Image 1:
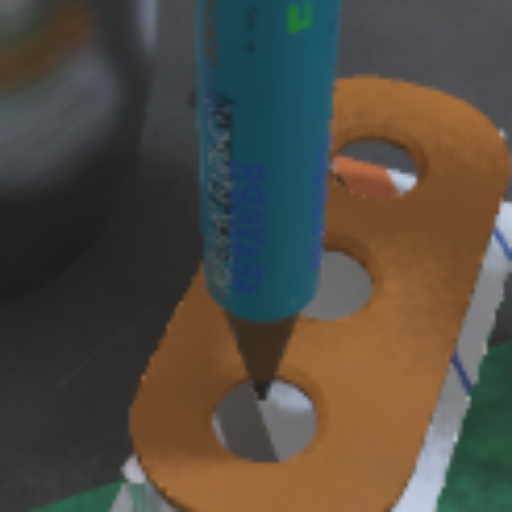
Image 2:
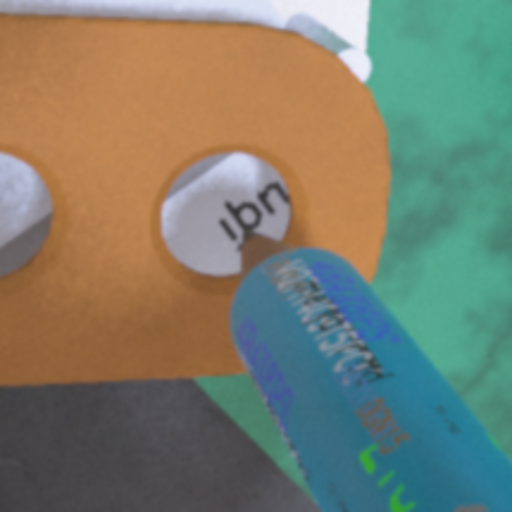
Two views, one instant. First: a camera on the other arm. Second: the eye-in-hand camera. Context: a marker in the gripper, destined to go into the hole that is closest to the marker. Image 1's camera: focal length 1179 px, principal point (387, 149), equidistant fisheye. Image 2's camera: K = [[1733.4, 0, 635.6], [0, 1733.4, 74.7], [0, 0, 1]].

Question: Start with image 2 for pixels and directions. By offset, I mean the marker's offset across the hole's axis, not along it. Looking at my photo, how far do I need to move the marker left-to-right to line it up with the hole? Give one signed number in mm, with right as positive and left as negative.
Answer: -0.9 mm

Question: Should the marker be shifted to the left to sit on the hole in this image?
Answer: Yes

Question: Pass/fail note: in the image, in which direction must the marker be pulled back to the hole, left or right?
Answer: Left
